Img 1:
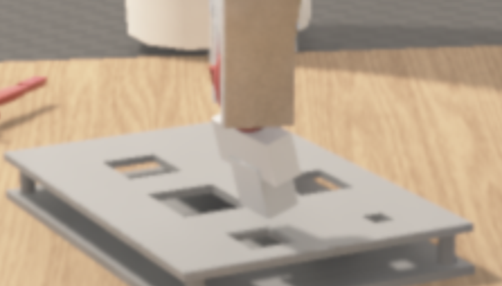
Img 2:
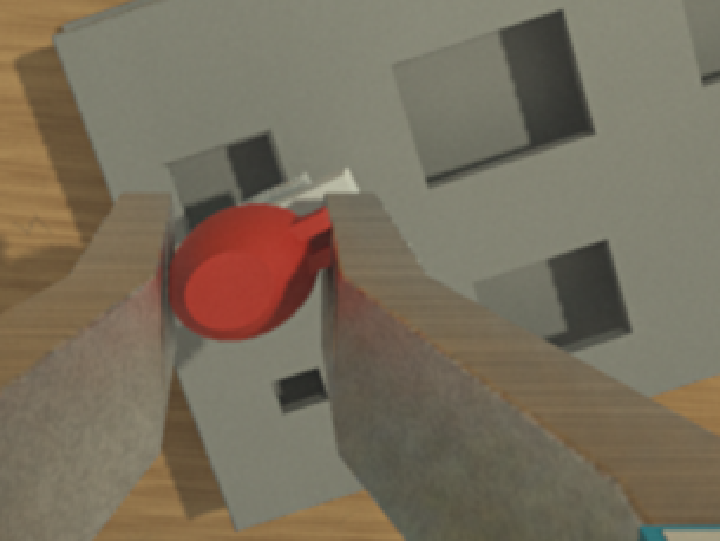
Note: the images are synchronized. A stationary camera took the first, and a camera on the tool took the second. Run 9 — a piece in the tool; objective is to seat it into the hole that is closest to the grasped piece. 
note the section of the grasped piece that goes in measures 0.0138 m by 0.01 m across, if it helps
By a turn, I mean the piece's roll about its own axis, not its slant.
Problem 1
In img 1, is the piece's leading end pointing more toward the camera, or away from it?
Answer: away
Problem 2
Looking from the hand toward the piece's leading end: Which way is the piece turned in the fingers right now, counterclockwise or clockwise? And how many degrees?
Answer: counterclockwise, 25.6 degrees
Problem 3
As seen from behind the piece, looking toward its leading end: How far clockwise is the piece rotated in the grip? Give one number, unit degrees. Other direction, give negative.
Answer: -25.6
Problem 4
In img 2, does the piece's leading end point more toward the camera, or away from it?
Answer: away
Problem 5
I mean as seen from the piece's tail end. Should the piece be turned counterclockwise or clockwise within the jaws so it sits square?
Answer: clockwise
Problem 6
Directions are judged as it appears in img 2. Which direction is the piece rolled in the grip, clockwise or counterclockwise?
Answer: counterclockwise
